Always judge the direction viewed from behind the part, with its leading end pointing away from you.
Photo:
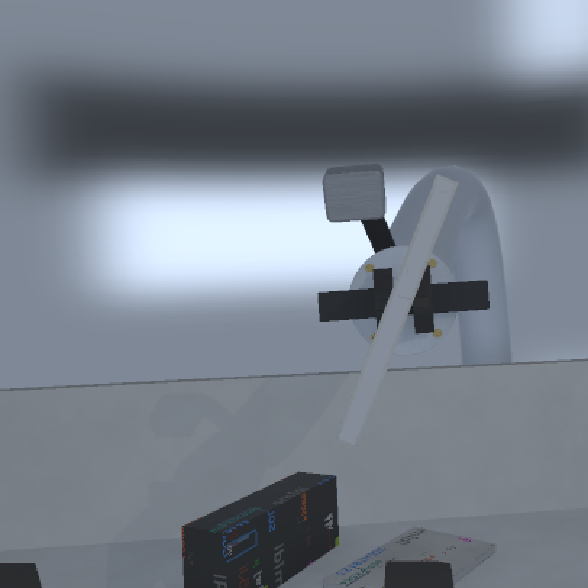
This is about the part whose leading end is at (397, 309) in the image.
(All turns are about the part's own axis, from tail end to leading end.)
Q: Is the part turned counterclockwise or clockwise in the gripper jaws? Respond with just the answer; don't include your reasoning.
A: counterclockwise
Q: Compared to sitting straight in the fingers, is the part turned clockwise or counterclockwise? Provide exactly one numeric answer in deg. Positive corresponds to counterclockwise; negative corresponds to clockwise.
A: 25
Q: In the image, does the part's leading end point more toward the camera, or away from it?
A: toward
